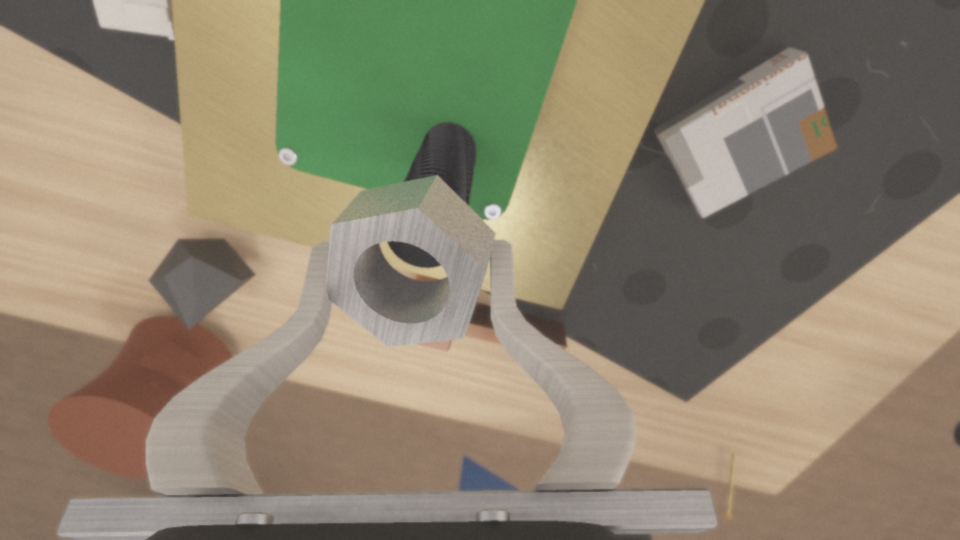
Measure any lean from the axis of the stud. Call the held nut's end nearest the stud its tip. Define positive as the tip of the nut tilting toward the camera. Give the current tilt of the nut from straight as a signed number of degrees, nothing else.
2

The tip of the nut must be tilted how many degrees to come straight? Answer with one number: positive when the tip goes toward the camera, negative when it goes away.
-2°

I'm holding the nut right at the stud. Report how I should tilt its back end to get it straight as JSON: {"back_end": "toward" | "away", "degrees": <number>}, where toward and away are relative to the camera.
{"back_end": "toward", "degrees": 2}

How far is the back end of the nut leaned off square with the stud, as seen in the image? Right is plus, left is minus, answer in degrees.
-5°

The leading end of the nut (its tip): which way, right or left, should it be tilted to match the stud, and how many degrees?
Left, 5°

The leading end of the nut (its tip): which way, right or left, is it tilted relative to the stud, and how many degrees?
Right, 5°
